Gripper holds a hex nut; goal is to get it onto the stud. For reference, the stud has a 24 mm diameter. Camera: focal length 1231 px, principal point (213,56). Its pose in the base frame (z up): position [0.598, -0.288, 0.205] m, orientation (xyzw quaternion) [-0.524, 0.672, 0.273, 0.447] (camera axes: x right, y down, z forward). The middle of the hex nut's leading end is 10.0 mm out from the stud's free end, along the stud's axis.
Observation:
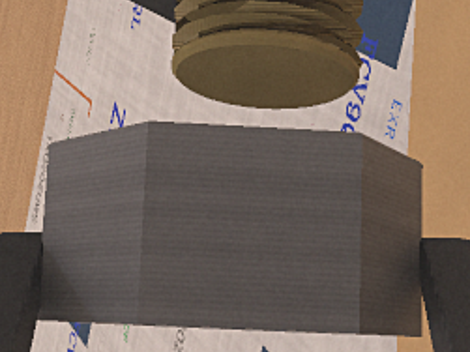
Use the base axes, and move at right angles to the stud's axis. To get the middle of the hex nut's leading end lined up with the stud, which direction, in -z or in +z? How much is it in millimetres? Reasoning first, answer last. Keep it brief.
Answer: Move right ≈ 2.7 mm, along [-0.12, -0.47, -0.88]
Move away from the camera ≈ 1.4 mm, along [-0.06, 0.88, -0.46]
z: 2.7 × -0.88 + 1.4 × -0.46 = -3.0 mm
So: 3.0 mm -z
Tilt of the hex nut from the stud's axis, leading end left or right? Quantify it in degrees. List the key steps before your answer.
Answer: Leading end at (237,152)
20 mm back along its center line: (231,325)
If it were straight, that would be at (226,322)
The difference has a component of 4.7 px right
At about 8.83 px/mm, that's 4.7 / 8.83 = 0.5 mm
Its rear end leans asin(0.5 / 20) = 1° that way, so its leading end points left
So: 1° left
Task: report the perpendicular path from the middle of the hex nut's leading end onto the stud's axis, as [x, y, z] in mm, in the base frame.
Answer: [-0.4, 0.0, -3.0]
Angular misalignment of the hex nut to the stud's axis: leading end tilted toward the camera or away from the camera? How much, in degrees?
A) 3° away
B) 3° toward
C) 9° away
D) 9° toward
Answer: D
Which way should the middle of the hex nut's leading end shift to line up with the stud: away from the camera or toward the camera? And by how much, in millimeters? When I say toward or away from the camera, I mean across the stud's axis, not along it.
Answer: 1.4 mm away
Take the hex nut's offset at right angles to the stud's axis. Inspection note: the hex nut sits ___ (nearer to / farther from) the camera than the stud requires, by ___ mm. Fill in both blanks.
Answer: Nearer to, 1.4 mm
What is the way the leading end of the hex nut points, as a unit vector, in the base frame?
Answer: [0.99, -0.13, -0.04]
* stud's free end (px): (264,78)
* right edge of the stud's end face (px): (353,84)
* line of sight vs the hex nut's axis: 82°
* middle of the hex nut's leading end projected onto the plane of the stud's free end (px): (242,73)
